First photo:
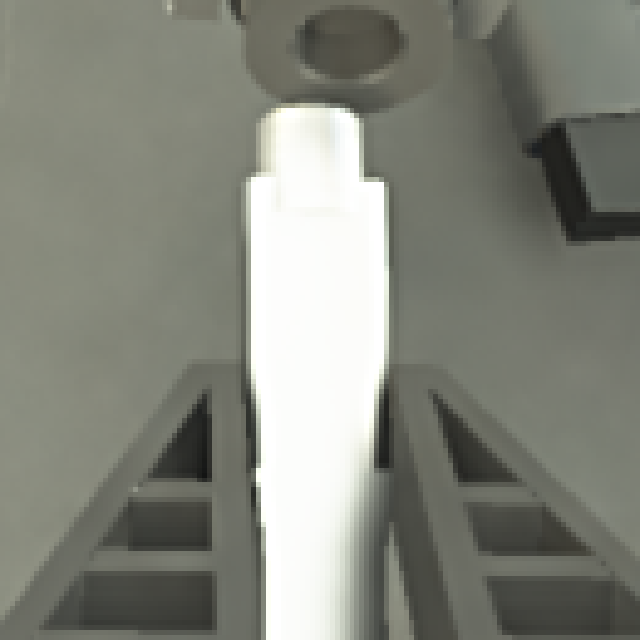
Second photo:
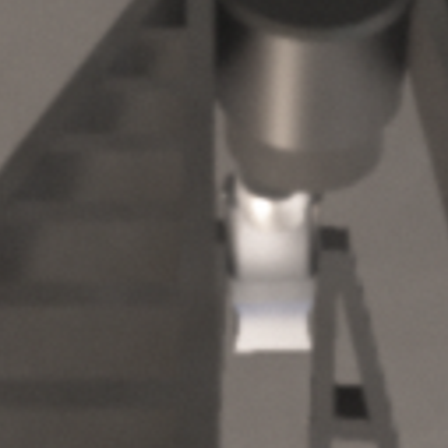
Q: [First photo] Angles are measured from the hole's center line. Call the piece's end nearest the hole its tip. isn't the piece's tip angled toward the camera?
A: yes

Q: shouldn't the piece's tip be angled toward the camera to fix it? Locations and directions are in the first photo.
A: no

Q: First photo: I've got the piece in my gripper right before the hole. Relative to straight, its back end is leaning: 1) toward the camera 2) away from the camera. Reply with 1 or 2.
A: 2

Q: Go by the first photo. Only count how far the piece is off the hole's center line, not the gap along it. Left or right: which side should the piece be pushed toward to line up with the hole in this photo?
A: right

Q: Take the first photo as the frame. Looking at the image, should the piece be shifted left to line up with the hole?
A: No

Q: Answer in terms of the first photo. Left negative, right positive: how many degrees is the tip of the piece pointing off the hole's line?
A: 2°

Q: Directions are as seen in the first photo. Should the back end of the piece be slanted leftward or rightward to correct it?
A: It should be slanted rightward.

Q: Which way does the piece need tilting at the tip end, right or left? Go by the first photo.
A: Left

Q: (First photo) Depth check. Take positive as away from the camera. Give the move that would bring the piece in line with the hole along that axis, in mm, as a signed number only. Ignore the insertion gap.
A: -1.1
